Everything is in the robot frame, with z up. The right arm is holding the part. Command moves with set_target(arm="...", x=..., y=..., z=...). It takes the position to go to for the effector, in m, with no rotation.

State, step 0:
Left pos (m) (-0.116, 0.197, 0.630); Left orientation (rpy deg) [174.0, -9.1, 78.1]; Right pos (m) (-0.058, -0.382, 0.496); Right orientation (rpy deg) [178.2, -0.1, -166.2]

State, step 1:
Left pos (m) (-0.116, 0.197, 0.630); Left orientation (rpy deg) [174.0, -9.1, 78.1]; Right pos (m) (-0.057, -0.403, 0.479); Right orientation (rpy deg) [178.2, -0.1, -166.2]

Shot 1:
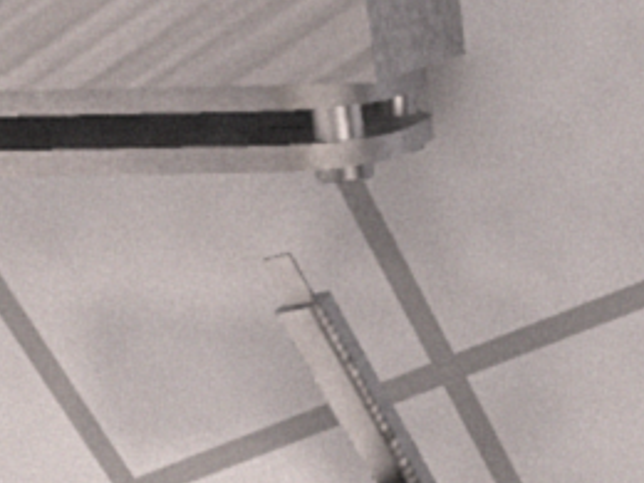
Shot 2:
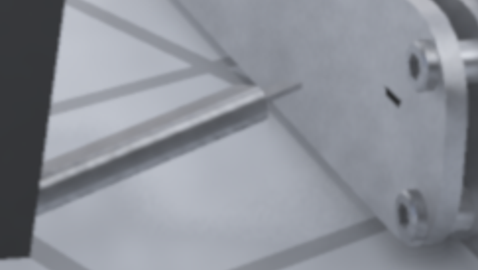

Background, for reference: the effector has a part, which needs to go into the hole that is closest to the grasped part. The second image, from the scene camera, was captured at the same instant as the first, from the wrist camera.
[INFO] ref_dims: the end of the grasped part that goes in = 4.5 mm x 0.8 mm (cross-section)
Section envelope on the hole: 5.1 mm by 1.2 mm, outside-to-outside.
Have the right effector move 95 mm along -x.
set_target(arm="right", x=-0.152, y=-0.403, z=0.479)
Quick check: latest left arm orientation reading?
[174.0, -9.1, 78.1]
